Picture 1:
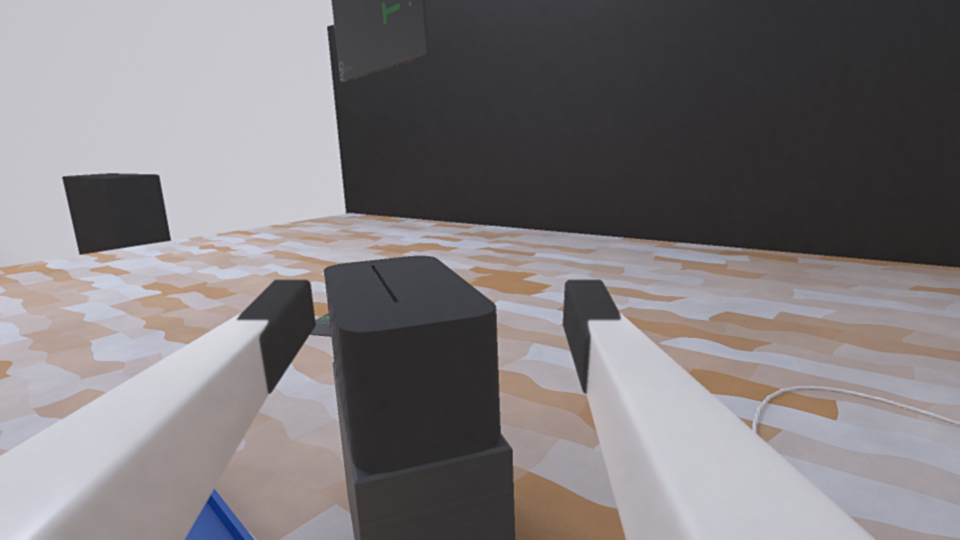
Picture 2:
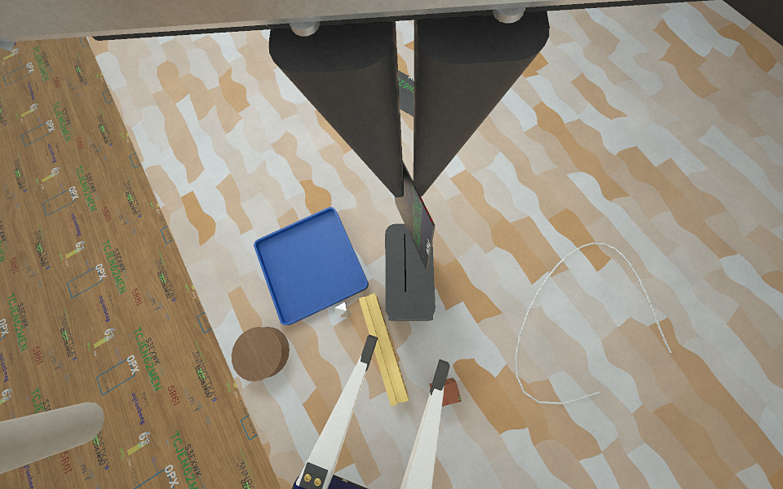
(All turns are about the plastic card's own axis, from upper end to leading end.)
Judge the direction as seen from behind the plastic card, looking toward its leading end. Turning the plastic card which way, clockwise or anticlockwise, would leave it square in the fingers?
clockwise

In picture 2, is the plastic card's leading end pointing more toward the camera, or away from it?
away
